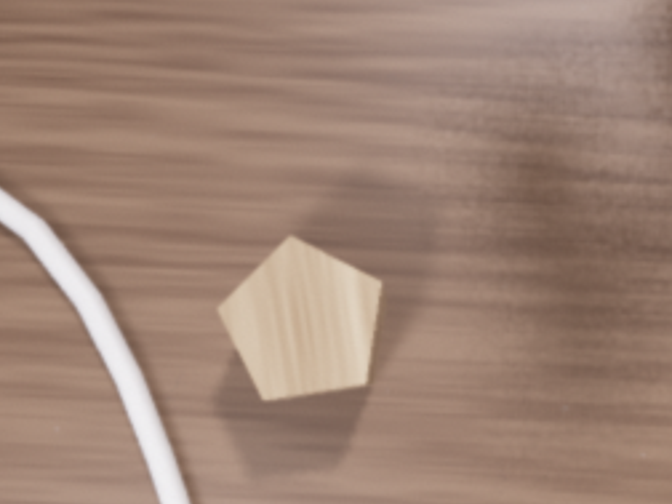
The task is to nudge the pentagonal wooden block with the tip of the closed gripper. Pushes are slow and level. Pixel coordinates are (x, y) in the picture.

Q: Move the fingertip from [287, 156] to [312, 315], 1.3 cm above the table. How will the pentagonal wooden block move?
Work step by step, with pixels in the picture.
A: In the picture, it goes mostly down.
The center of mass is at [313, 327].
The push's line passes through the center of mass.
Pushing down, through the center of mass, slides it with almost no turn.
Answer: It slides along with almost no turn.
